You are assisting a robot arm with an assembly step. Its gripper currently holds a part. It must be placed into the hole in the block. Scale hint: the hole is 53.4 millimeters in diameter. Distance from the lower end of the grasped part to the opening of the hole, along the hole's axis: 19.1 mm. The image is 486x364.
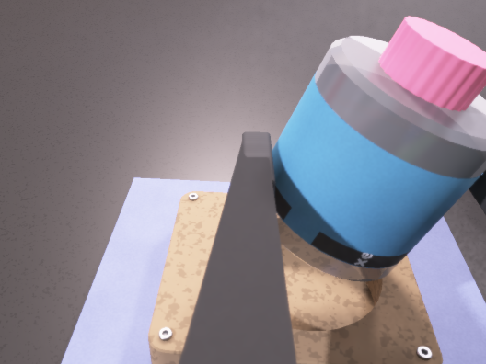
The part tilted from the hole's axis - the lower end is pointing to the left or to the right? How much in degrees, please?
Left, 21 degrees
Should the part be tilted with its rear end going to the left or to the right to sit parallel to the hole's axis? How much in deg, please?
Left, 21 degrees
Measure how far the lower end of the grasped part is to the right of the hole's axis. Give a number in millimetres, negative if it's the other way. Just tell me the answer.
+4
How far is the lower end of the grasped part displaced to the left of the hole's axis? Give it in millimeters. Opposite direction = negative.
-4
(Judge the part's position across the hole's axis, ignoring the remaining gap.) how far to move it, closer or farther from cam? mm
closer, 4 mm
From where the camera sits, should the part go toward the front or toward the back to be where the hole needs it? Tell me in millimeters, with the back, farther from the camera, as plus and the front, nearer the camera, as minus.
-4 mm
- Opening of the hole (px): [302, 266]
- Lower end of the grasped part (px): [323, 220]
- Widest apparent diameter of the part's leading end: 149 px
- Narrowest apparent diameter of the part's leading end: 81 px
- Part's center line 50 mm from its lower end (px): [413, 95]
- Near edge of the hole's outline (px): [292, 328]
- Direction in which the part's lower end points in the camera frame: [-0.35, 0.74, 0.57]
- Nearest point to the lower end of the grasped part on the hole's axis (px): [308, 224]
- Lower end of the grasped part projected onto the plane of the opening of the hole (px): [316, 261]
